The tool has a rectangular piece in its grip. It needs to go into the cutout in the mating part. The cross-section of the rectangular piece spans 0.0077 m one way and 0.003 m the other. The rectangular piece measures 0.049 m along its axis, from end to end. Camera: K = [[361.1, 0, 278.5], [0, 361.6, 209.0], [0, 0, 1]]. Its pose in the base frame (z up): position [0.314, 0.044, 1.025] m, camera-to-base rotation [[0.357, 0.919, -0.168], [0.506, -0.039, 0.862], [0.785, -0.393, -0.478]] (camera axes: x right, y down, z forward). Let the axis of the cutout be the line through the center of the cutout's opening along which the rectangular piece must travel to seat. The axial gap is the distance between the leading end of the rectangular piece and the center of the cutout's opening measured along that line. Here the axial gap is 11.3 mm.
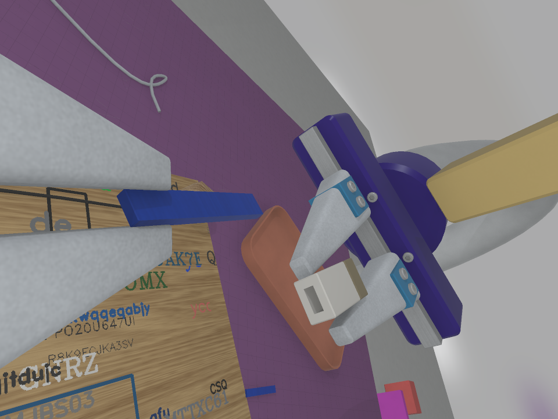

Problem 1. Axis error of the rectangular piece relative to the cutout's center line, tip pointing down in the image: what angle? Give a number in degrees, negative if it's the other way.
1
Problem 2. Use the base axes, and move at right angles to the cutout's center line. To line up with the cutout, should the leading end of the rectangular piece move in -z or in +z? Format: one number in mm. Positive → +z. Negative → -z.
0.4
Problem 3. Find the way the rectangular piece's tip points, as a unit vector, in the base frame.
[0.00, 1.00, -0.06]
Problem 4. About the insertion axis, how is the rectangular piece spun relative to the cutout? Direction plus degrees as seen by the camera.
CCW 6°
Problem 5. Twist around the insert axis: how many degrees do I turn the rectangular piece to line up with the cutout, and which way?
6°, clockwise
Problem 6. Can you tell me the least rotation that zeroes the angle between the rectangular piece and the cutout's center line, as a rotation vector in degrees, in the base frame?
[9, 0, 0]
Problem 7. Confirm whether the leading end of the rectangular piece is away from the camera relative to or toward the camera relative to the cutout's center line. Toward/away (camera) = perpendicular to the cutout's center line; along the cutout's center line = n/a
away
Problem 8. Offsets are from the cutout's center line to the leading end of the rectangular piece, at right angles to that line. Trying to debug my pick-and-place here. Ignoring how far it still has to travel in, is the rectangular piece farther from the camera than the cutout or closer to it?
Farther
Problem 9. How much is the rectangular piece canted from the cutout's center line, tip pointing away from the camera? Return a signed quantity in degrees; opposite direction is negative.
9
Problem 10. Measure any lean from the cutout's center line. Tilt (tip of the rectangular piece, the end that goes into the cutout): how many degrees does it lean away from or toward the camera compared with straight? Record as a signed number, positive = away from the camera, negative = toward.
9°
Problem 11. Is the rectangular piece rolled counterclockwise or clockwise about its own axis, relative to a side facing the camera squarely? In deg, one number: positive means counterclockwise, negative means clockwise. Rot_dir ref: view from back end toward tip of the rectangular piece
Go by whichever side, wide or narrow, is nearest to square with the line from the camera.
32
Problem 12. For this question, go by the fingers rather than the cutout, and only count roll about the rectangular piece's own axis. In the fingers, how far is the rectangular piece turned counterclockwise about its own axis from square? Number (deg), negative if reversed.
32
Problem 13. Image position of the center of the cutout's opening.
(313, 299)
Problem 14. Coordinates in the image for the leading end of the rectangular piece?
(254, 206)
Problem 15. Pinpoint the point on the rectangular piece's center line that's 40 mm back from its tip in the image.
(162, 207)
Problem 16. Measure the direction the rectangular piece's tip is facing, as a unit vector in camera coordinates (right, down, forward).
[0.46, -0.02, 0.89]
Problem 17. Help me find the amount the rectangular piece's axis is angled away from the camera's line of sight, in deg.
31°
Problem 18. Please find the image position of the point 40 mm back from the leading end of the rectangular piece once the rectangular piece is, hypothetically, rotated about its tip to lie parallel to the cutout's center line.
(145, 217)
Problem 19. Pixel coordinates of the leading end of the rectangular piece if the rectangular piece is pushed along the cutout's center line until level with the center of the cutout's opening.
(275, 204)
